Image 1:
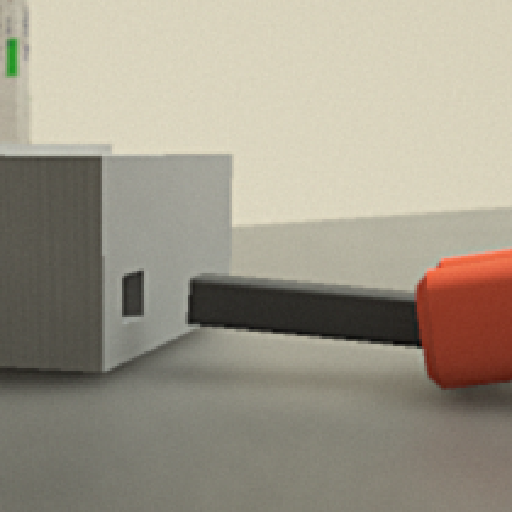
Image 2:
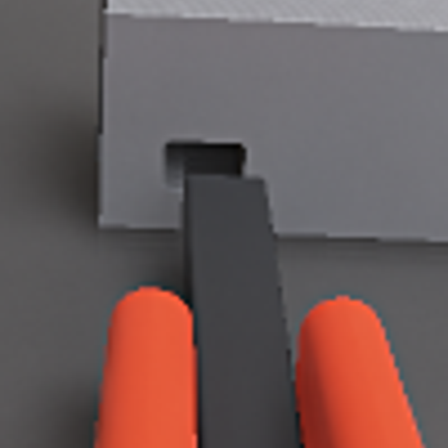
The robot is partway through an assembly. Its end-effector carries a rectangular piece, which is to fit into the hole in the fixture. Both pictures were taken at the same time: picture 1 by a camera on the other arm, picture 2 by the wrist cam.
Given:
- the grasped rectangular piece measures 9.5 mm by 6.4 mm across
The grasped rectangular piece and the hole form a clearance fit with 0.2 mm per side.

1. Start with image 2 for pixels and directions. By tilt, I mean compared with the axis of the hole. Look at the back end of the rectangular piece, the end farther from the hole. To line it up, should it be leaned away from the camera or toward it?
Toward it
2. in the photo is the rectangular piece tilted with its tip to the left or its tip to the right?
left
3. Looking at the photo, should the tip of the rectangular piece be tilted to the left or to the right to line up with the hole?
To the right.
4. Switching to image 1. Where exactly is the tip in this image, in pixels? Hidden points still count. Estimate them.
(196, 298)
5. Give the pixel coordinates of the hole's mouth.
(133, 296)
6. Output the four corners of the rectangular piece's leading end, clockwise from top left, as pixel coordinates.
(189, 278), (205, 272), (202, 317), (186, 325)
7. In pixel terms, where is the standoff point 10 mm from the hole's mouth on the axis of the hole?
(204, 299)
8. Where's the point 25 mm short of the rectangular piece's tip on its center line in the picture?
(381, 316)
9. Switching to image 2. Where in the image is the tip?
(223, 200)
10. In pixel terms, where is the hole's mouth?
(204, 167)
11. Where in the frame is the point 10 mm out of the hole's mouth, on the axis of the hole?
(204, 204)
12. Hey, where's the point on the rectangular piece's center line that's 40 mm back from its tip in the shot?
(243, 409)
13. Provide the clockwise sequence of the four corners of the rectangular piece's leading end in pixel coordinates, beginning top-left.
(184, 174), (266, 177), (262, 225), (181, 222)
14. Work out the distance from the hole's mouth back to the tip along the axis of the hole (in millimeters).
8.3 mm
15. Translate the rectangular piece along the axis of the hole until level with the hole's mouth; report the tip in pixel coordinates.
(222, 170)
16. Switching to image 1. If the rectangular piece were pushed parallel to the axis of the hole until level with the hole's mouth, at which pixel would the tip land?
(138, 296)
